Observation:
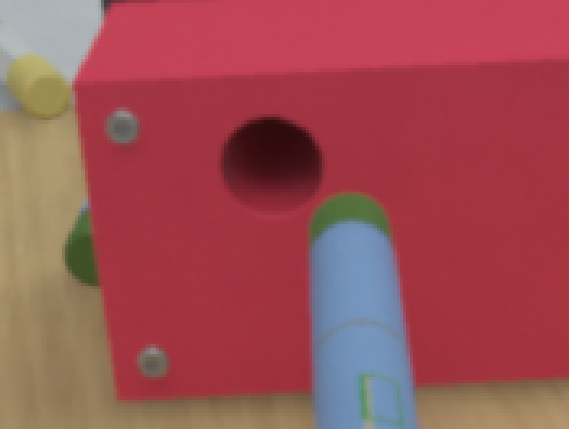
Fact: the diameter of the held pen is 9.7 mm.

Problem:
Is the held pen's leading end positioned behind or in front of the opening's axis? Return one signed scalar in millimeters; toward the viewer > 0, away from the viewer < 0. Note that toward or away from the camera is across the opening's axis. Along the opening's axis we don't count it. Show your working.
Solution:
Leading end at (349,229), opening at (272,167)
Gap along the axis ≈ 10.3 mm
Pushed straight in, it lands at (351,200)
Its miss has a component of 23.1 px away from the viewer
Scale that way ≈ 7.82 px/mm
Offset = 23.1 / 7.82 = 3.0 mm
So: -3.0

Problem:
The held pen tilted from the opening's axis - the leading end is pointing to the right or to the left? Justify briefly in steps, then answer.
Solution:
Leading end at (349,229)
50 mm back along its center line: (364,405)
If it were straight, that would be at (339,407)
The difference has a component of 24.6 px to the right
At about 10.37 px/mm, that's 24.6 / 10.37 = 2.4 mm
Its rear end leans asin(2.4 / 50) = 3° that way, so its leading end points to the left
So: left

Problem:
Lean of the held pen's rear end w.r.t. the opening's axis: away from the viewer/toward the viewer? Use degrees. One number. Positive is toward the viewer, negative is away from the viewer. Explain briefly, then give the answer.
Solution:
Leading end at (349,229)
50 mm back along its center line: (364,405)
If it were straight, that would be at (339,407)
The difference has a component of 5.2 px toward the viewer
At about 9.41 px/mm, that's 5.2 / 9.41 = 0.6 mm
Its rear end leans asin(0.6 / 50) = 1° that way, so its leading end points away from the viewer
So: +1

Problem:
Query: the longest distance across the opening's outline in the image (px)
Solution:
102 px

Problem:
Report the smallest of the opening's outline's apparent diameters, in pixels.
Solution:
97 px

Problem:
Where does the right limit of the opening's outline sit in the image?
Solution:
(322,174)

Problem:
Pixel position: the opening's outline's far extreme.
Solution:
(267,215)

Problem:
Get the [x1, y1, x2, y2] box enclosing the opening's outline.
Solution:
[221, 118, 322, 215]

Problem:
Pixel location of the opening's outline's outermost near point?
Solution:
(277,118)

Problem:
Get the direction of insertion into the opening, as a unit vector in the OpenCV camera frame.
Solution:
[-0.03, -0.49, 0.87]

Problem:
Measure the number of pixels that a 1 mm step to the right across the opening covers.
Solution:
8.2

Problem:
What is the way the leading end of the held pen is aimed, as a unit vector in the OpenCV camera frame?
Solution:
[-0.08, -0.48, 0.87]

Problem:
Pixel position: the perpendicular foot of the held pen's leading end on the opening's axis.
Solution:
(267,195)

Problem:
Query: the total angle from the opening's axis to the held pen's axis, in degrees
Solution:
3°
